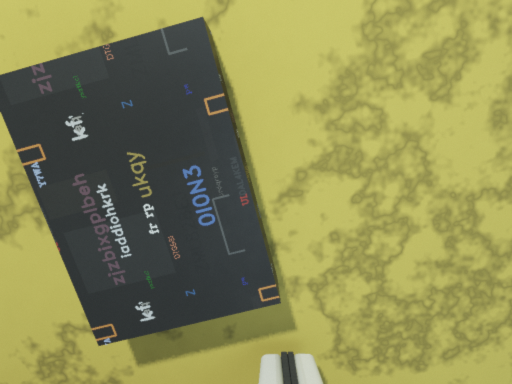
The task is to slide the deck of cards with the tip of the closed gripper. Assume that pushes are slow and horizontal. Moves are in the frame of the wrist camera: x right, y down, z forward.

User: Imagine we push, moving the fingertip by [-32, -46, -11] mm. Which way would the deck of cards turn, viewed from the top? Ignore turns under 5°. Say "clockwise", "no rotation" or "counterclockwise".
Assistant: no rotation

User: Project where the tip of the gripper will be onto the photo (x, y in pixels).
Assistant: [187, 234]

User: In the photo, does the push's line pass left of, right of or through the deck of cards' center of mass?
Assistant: Through it

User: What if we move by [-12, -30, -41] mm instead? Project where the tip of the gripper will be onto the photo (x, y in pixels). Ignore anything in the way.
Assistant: [247, 321]

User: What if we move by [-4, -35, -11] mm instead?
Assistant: [277, 271]
